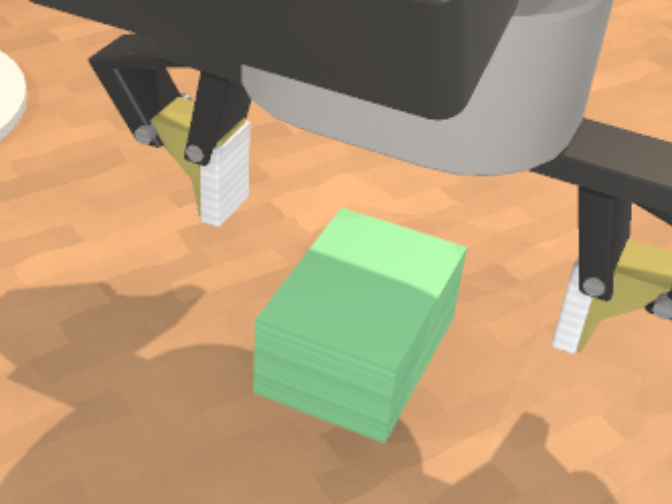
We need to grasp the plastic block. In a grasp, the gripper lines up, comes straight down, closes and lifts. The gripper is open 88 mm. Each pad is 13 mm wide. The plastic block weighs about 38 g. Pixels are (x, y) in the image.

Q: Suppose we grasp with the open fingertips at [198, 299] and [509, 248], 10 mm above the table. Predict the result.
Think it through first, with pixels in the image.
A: Way in: clear.
The fingers overlap it by 14 mm from their tips.
They meet a corner or a slope.
That's too steep for friction to hold.
Answer: It slips out as the fingers close.
